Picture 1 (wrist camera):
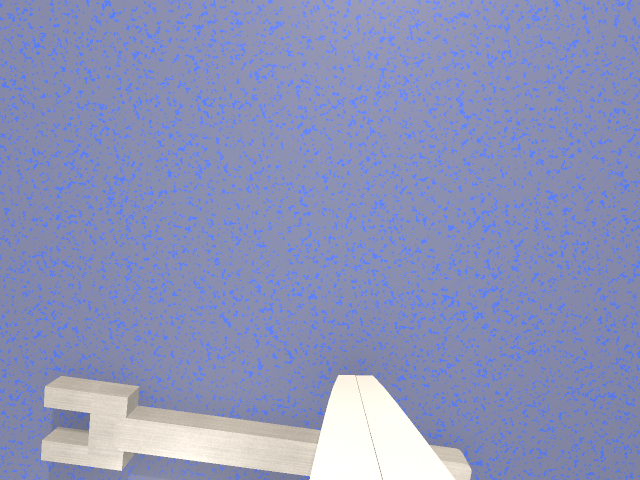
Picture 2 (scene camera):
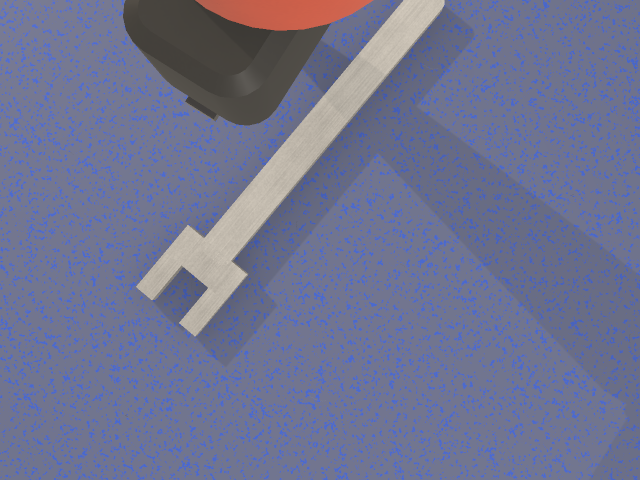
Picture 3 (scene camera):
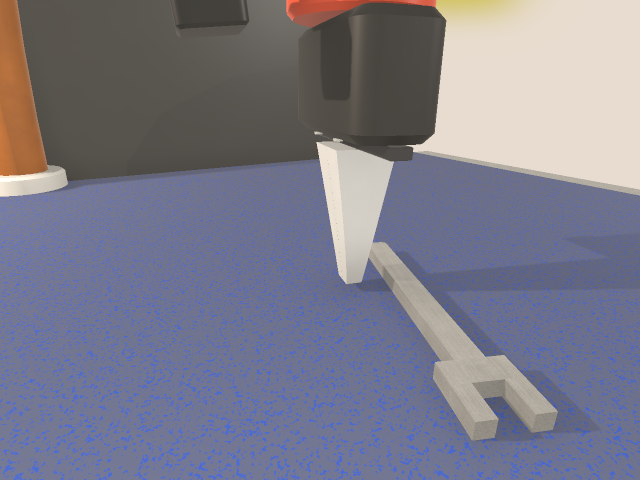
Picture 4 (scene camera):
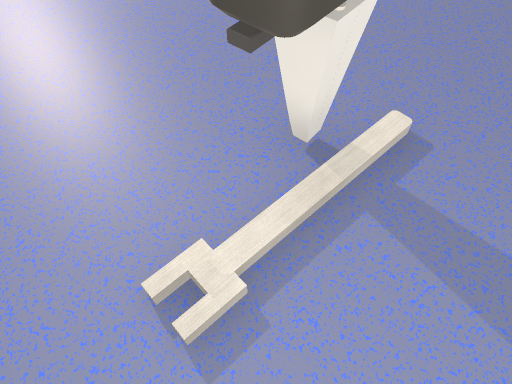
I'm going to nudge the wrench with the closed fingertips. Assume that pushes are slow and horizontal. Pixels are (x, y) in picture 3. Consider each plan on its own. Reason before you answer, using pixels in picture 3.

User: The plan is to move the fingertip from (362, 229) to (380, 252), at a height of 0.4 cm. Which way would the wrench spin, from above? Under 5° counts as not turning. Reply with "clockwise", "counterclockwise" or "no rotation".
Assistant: Center of mass: (426, 312)
Looking along the push, its line passes 0.1 cm left of the center of mass.
That leaves almost no lever to turn it.
Answer: no rotation

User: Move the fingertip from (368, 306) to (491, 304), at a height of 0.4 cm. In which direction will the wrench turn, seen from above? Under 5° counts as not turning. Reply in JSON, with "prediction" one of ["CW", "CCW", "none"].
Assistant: Center of mass: (426, 312)
Looking along the push, its line passes 0.8 cm left of the center of mass.
Pushing on the left turns it clockwise.
Answer: {"prediction": "CW"}

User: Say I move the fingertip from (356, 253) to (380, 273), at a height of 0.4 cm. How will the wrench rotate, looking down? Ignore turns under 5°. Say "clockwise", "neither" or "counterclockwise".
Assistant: Center of mass: (426, 312)
The line of the push goes through the center of mass.
That leaves almost no lever to turn it.
Answer: neither
